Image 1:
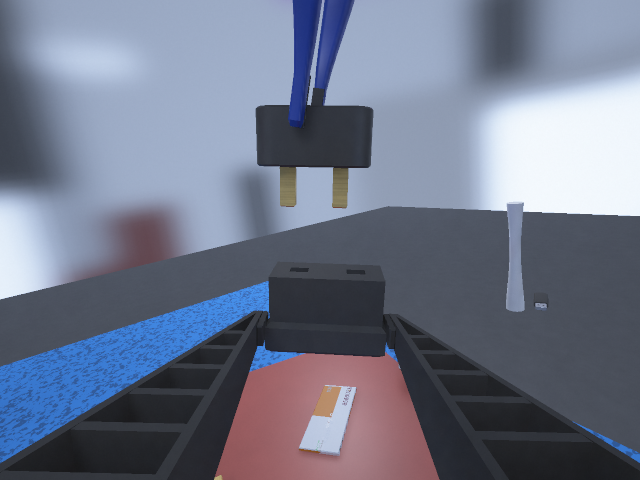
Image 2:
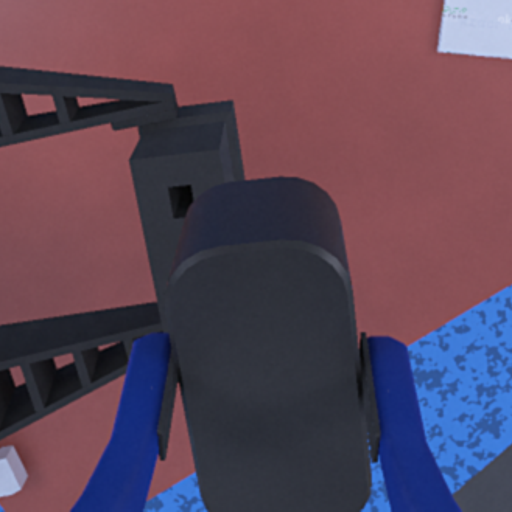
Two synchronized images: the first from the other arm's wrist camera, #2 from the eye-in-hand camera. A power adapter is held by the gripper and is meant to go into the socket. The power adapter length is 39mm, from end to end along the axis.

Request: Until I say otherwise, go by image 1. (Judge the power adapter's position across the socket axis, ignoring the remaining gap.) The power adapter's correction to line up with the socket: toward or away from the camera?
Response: Toward

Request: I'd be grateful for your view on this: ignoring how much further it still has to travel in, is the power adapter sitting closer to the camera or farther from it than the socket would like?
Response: farther

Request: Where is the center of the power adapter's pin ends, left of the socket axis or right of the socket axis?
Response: Left

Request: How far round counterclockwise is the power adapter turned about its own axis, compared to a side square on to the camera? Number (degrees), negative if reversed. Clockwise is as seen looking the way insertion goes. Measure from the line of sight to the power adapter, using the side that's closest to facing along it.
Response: -4.8

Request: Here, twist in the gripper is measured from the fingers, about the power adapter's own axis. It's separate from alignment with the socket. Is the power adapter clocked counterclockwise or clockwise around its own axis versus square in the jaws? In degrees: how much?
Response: Counterclockwise, 7.8°
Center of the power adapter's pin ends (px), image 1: (313, 206)
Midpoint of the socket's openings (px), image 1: (327, 270)
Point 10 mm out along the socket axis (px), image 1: (328, 246)
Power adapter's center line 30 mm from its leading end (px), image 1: (314, 133)
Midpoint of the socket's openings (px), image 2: (190, 250)
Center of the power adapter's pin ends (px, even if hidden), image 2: (274, 260)
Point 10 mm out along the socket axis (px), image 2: (185, 273)
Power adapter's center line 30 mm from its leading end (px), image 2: (273, 360)
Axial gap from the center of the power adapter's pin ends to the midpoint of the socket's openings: 22.1 mm
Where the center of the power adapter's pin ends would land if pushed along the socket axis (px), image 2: (275, 208)
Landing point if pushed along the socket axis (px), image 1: (313, 256)
